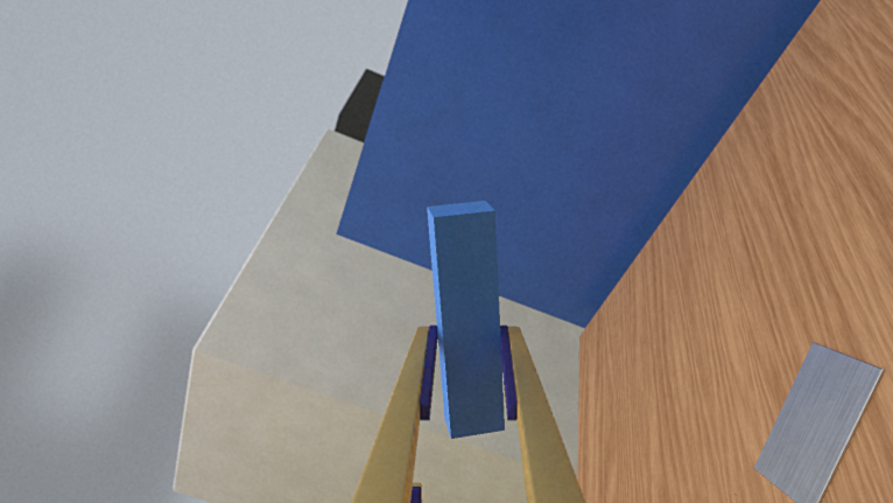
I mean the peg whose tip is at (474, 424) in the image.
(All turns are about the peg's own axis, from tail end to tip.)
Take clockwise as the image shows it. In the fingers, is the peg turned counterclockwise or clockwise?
Counterclockwise
